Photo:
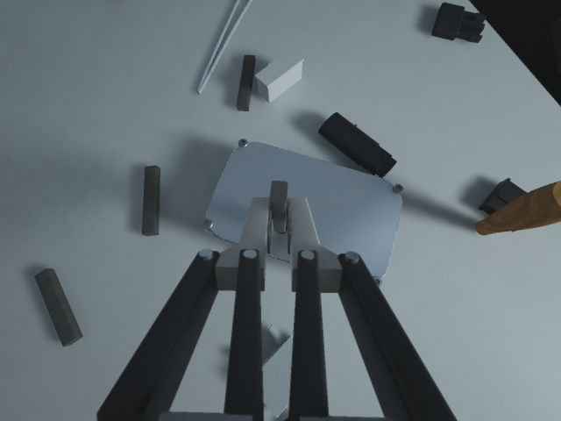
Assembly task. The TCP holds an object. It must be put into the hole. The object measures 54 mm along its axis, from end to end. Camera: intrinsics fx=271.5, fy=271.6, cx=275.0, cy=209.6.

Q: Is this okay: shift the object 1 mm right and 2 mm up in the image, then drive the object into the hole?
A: Not yet. Roll the object 14 degrees clockwise, as seen from its top. Then make that move, and slide it straight in.
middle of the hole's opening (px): (281, 224)
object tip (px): (280, 224)
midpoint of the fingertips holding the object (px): (279, 207)
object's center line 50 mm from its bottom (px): (278, 195)
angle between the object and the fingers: 46 degrees
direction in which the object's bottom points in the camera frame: [0.03, 0.30, 0.95]
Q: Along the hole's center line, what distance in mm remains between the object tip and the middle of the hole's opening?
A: Unclear when looking along the axis: roughly 4 to 22 mm. A look from the side would settle it.
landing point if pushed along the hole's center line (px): (280, 227)
